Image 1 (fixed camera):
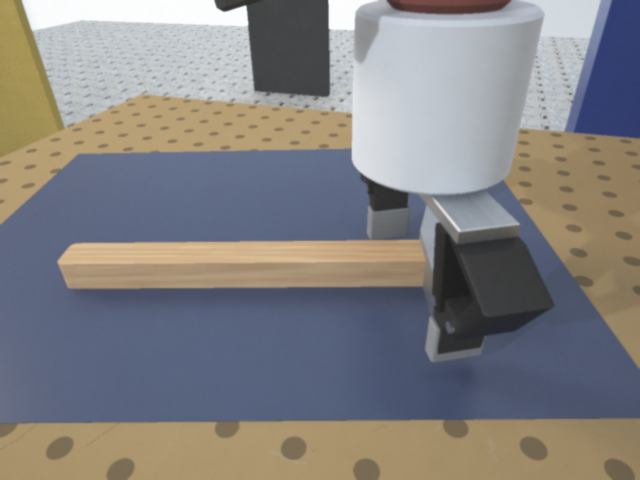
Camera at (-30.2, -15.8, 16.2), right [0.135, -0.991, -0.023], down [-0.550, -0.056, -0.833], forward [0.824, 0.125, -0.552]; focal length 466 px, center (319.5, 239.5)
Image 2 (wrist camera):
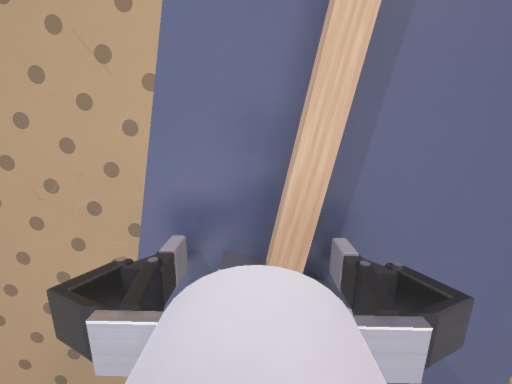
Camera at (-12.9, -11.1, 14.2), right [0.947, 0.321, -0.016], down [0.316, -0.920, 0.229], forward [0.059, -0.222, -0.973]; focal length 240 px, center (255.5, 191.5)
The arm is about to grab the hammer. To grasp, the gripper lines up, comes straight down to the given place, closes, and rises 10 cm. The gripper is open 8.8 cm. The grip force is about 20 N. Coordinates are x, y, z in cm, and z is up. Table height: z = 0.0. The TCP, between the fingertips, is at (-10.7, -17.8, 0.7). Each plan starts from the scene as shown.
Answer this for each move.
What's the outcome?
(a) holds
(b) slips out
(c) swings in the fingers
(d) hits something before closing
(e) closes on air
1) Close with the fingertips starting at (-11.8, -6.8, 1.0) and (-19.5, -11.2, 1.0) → d
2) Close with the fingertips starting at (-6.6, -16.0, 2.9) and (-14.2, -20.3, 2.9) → e
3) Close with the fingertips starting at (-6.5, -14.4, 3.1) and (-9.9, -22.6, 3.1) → e
